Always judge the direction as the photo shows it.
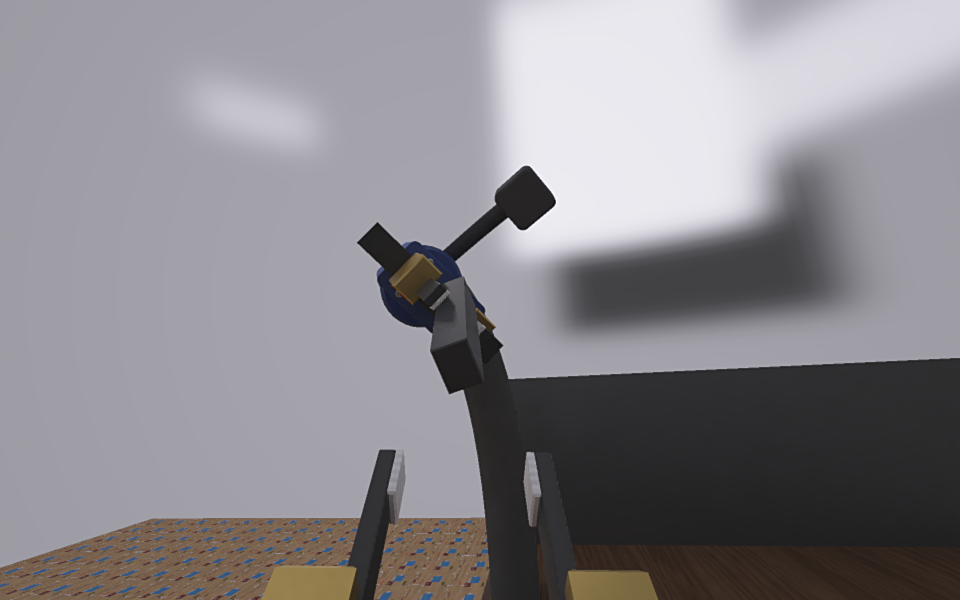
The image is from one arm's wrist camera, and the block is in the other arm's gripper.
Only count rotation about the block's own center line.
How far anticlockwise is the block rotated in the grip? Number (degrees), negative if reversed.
-23.4

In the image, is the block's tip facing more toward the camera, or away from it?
toward
